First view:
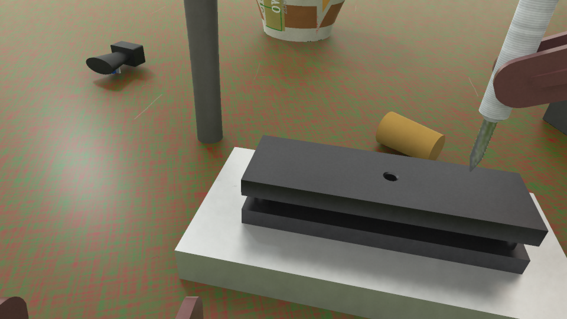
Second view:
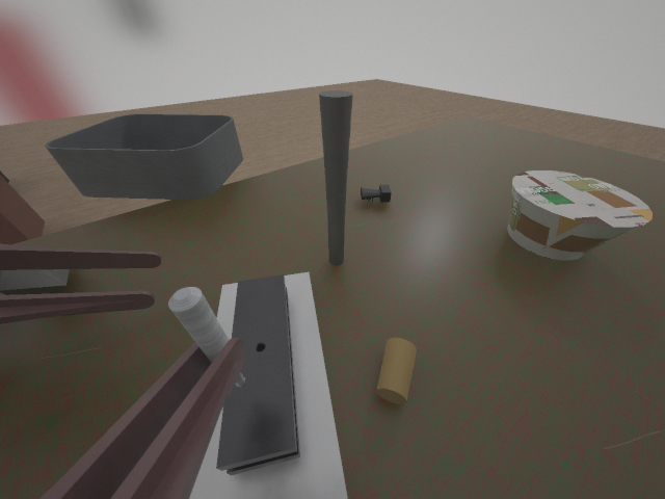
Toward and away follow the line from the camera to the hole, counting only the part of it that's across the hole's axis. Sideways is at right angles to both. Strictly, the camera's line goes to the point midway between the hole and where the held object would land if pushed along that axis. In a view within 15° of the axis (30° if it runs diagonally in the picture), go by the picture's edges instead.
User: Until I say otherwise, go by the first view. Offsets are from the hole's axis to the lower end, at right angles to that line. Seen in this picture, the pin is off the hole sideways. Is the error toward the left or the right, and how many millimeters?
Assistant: Toward the right, 22 mm
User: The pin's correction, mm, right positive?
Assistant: -22 mm
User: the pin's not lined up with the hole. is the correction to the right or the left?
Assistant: to the left
